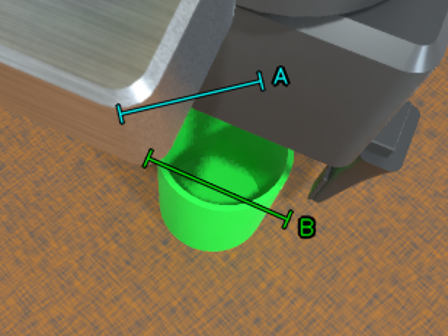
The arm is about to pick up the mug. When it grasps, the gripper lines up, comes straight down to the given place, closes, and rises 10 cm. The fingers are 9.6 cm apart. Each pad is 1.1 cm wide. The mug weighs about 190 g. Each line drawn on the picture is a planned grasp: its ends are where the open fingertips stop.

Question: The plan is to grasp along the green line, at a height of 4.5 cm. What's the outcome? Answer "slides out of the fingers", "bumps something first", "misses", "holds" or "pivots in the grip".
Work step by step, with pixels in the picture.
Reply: Open fingertips: (147, 158) and (287, 219)
Way in: clear.
The fingers overlap it by 3.1 cm from their tips.
Width at the pads: 7.5 cm
Once gripped, the pads press on it about 10° from head-on.
Weight: about 190 g
Center of mass: (214, 174), 1.6 cm horizontally from the middle of where it's gripped
The pads can hold that.
Answer: holds
